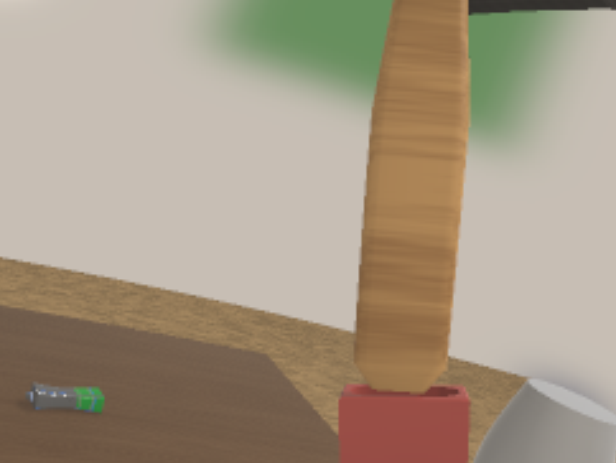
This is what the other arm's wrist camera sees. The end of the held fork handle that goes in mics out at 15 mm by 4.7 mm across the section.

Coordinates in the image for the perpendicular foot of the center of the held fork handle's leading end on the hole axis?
x=404, y=388

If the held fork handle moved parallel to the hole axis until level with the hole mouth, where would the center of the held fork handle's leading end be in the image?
x=397, y=392

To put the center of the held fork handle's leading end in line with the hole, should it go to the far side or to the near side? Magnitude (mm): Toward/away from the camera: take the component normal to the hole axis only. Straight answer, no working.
far side, 1 mm

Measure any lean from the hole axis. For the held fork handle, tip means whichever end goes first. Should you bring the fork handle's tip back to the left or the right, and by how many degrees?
The right, 4°

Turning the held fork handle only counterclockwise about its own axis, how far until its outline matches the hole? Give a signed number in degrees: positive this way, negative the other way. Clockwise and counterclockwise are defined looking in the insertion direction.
+1

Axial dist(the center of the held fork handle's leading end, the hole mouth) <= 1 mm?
yes

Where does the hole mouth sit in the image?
x=404, y=390

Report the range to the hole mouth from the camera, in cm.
11.6 cm

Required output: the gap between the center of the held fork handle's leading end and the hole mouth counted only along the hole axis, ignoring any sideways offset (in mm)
0 mm

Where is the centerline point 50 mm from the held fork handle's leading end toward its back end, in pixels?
x=423, y=78

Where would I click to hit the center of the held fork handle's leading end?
x=397, y=389
